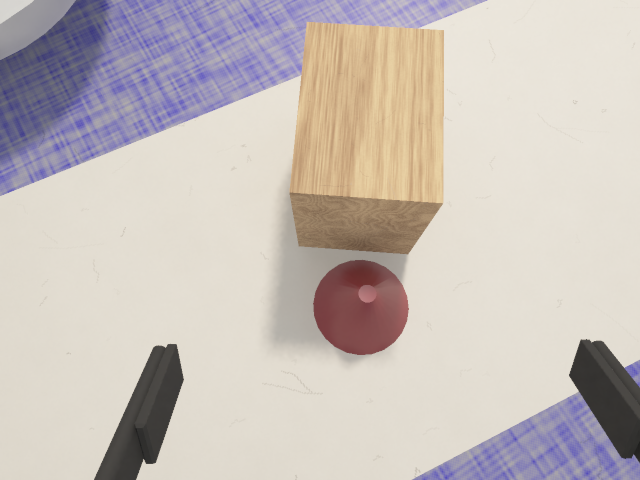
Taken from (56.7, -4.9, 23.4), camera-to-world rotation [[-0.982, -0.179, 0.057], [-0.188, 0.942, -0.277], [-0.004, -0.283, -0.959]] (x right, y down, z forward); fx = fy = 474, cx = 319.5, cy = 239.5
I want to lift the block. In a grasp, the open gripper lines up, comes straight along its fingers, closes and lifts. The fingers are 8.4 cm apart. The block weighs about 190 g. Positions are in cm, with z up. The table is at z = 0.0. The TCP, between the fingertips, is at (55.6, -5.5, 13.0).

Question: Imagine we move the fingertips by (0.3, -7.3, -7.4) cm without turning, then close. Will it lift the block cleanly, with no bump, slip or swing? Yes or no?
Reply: Yes
